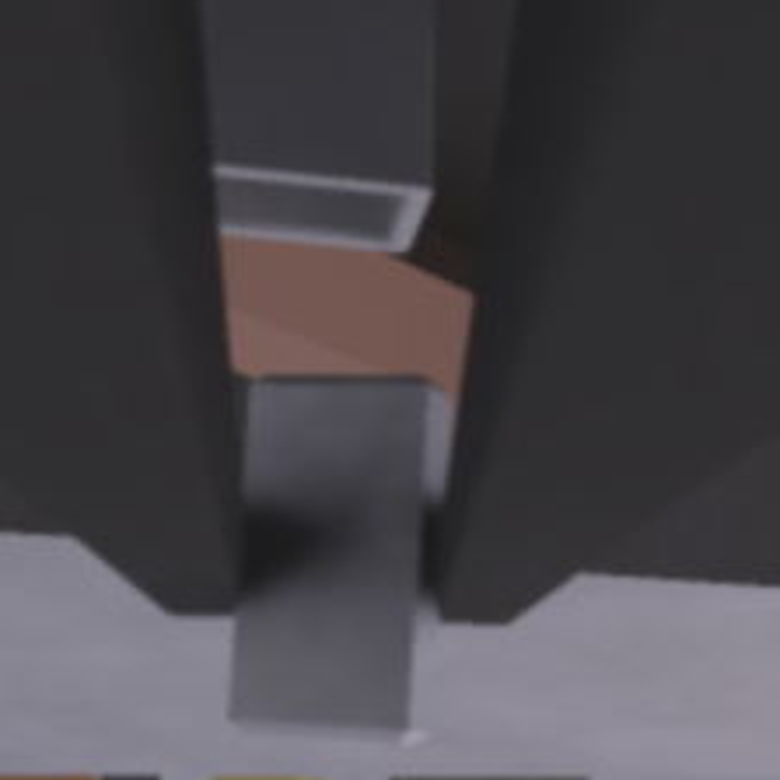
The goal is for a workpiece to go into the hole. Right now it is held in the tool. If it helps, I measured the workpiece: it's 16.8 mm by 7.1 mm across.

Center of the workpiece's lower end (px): (352, 378)
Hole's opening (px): (302, 209)
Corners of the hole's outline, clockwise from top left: (210, 176), (406, 197), (389, 241), (201, 221)
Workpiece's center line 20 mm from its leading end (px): (338, 600)
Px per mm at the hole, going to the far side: 4.8
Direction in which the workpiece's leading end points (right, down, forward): [0.06, -0.99, 0.08]
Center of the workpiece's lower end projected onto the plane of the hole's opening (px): (358, 154)
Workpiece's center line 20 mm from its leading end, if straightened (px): (346, 591)

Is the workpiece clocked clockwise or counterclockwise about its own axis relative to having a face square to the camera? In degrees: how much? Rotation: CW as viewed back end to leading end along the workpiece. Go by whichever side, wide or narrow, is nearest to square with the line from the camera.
20° counterclockwise

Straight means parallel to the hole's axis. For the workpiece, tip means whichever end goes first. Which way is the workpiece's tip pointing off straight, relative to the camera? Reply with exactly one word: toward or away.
toward

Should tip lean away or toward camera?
away

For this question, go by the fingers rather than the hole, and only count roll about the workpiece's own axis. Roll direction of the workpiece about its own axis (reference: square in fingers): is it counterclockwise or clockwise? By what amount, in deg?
20° counterclockwise

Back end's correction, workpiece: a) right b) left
a

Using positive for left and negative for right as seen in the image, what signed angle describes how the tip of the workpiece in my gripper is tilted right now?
-2°

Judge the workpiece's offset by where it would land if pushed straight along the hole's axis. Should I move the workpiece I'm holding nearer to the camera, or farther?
I should move it farther.

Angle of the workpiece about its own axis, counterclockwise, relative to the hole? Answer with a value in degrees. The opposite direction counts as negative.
+28

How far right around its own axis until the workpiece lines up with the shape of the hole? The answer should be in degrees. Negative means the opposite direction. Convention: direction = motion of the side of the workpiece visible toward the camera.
+28
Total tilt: 14°
